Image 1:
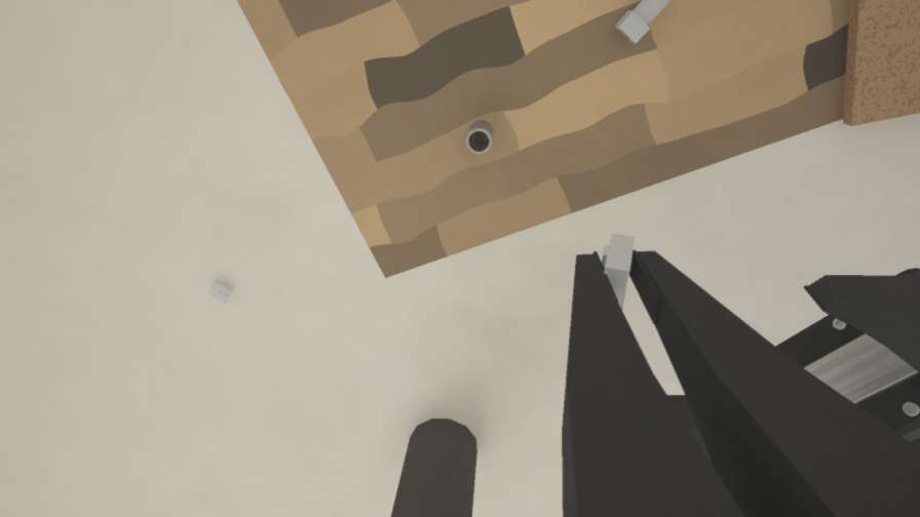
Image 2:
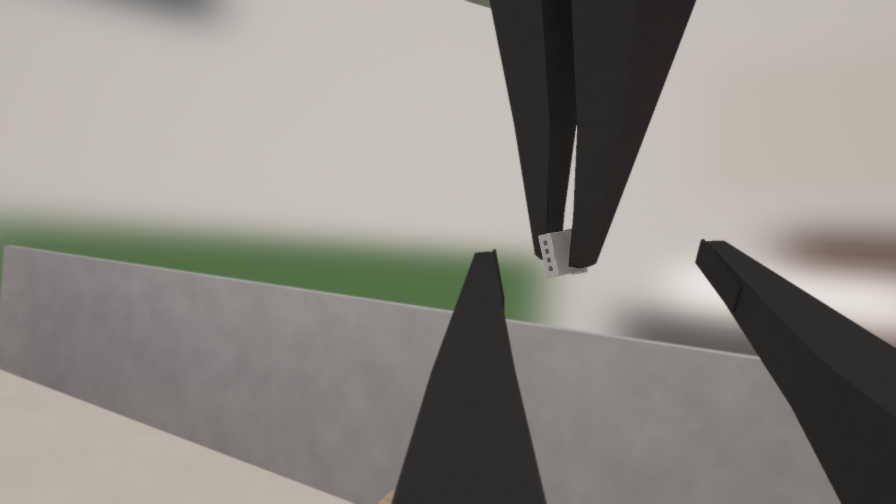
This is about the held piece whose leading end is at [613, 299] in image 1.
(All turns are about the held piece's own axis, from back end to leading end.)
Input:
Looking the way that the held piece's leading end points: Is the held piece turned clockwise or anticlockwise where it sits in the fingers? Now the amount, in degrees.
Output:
Clockwise, 20°
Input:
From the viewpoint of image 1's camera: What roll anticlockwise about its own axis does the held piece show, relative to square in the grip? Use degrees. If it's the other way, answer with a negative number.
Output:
-20
